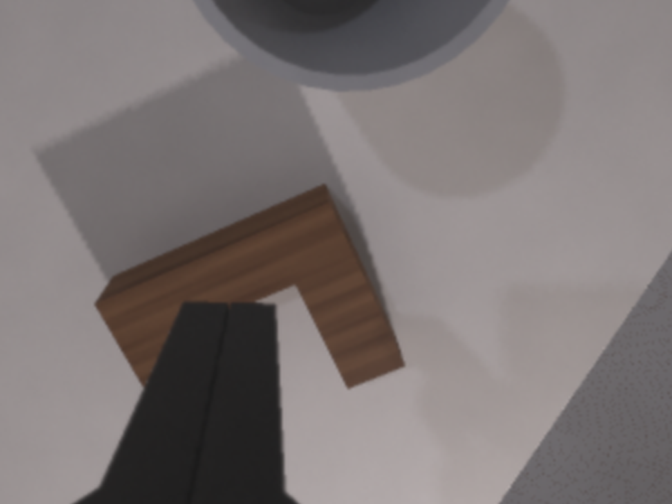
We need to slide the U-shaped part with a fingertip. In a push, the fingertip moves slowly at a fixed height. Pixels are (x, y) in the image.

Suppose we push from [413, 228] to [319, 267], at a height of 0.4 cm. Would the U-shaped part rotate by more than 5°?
No
